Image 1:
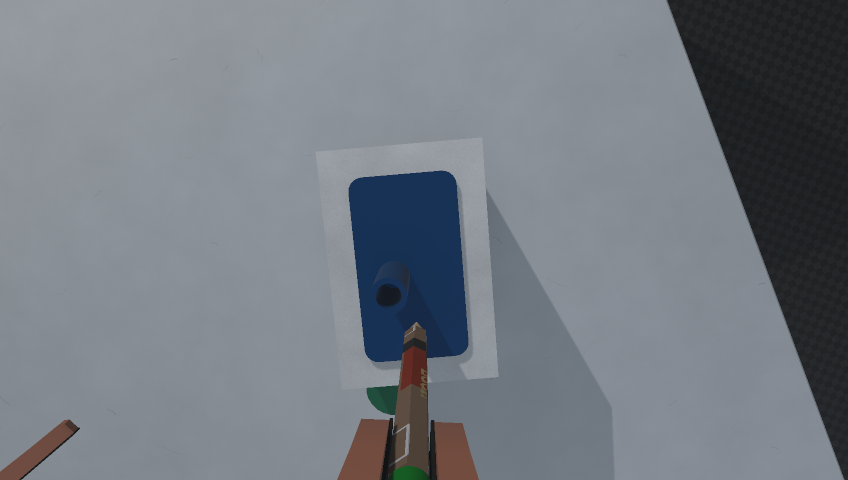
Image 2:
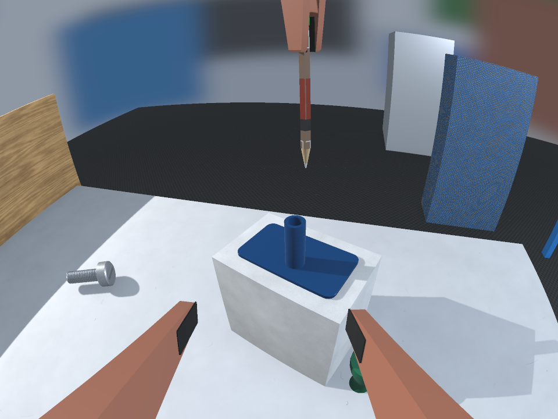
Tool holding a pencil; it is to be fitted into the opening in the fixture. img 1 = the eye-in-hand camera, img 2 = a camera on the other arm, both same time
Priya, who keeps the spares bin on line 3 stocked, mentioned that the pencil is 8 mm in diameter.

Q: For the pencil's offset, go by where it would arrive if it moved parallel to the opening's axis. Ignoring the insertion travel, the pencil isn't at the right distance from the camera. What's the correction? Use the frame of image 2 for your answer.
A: Bring it closer to the camera.
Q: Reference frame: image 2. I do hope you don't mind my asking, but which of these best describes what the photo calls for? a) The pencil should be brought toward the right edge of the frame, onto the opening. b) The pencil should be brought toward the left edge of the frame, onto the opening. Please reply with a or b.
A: b
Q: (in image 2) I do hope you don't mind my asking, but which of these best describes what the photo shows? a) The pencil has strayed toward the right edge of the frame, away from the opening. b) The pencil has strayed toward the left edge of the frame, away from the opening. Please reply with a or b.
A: a
